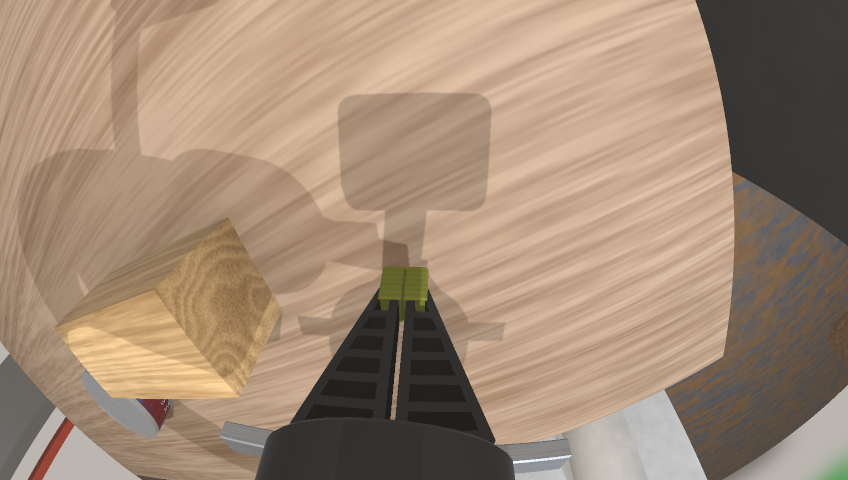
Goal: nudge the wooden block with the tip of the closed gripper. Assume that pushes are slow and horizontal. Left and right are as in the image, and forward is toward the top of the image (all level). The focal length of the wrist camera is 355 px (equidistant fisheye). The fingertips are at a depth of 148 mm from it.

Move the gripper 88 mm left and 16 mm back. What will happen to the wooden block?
It slides along with almost no turn.
